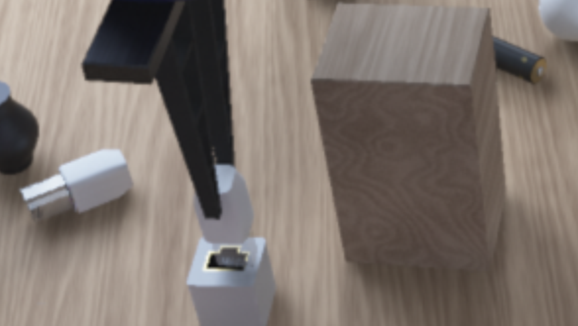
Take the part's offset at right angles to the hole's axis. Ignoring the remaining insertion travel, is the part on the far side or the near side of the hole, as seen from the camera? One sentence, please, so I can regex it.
It is on the near side.
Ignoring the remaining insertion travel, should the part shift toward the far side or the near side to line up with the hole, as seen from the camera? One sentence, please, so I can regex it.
It should shift toward the far side.
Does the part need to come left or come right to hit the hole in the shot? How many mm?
Left, 3.8 mm
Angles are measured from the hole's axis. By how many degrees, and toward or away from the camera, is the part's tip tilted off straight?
3.1 degrees, away from the camera.
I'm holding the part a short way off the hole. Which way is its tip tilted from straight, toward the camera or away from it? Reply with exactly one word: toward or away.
away
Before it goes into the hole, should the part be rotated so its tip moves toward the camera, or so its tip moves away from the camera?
It should be rotated so its tip moves toward the camera.
